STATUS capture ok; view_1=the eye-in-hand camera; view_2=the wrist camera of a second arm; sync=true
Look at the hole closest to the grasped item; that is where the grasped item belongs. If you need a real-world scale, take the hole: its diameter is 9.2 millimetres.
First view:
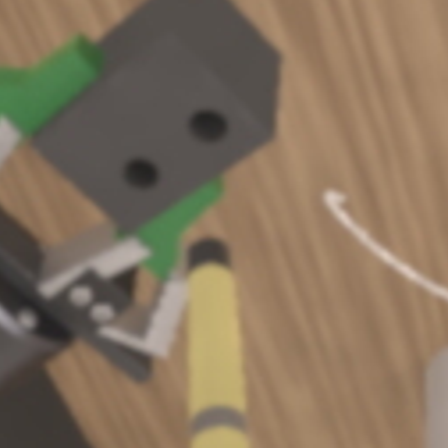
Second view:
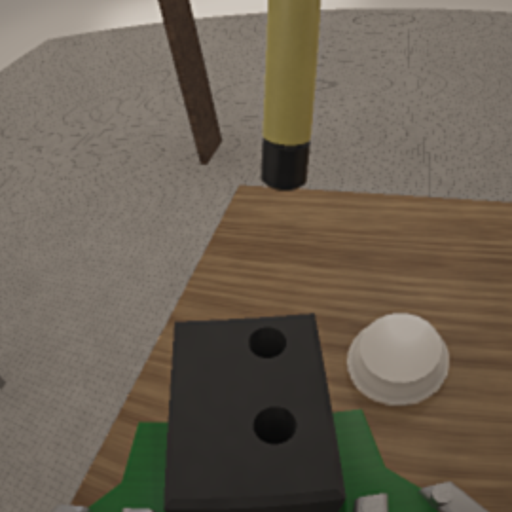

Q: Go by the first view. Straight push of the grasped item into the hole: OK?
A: Not yet. Swing the grasped item's tail end 8 degrees to the left and 3 degrees away from the viewer, pivoting on its leading end. Move the grasped item 5 mm to the left and 1 mm away from the viewer. Then guide it straight in.
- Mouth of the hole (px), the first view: [208, 126]
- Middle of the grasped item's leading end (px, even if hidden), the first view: [208, 251]
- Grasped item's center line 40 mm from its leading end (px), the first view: [218, 411]
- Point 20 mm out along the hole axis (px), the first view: [197, 176]
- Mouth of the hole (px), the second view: [267, 342]
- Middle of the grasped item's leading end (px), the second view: [283, 183]
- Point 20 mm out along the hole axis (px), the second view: [267, 287]
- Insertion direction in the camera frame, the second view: [0.06, 0.80, 0.59]
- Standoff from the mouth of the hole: 44 mm
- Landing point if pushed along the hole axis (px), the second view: [280, 328]
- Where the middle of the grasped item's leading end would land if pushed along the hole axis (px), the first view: [230, 127]

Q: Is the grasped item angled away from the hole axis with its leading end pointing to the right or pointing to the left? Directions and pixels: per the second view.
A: Left

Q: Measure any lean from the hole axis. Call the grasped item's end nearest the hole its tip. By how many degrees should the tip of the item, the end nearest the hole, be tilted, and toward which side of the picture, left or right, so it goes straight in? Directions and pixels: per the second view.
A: 4° to the right
